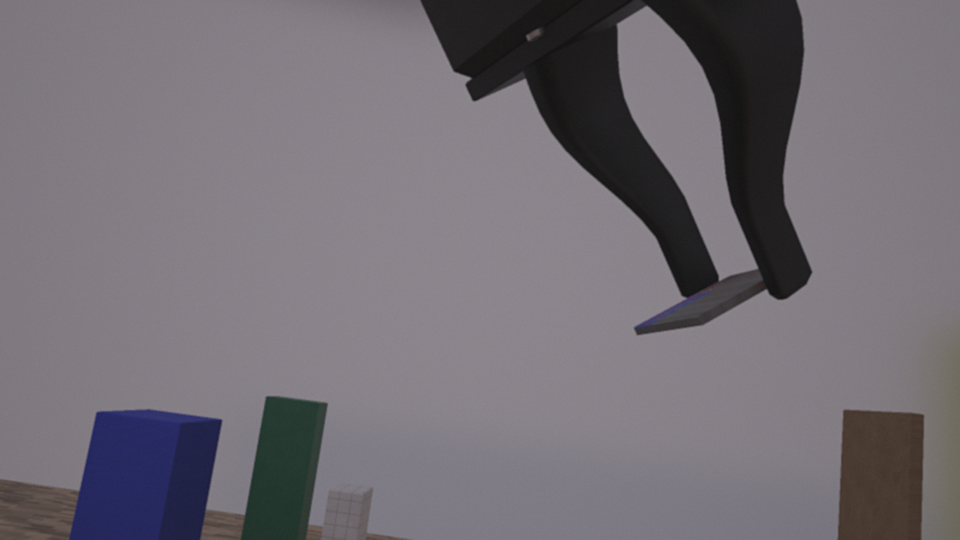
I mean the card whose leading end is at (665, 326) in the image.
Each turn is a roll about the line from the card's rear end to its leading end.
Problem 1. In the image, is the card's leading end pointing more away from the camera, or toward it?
Toward
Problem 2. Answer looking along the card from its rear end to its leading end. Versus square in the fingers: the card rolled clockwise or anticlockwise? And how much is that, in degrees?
8 deg clockwise
